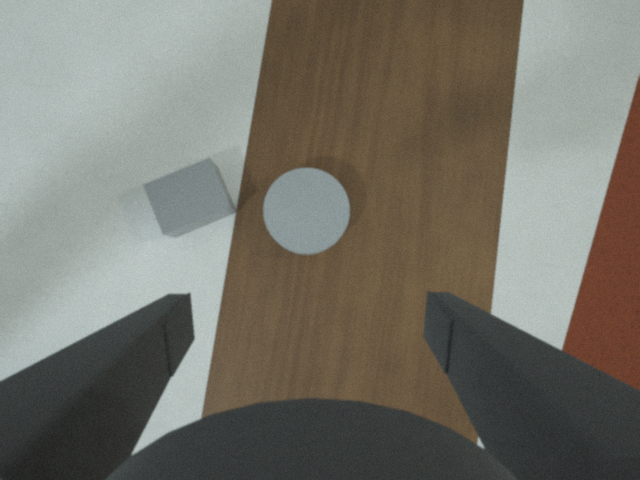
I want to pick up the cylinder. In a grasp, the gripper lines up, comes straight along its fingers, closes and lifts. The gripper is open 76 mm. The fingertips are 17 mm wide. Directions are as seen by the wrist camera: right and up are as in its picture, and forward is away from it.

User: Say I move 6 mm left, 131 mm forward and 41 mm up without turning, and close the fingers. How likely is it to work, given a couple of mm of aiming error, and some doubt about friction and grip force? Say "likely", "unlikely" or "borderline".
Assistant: unlikely

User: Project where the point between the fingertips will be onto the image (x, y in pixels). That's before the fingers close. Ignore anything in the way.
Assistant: (307, 216)
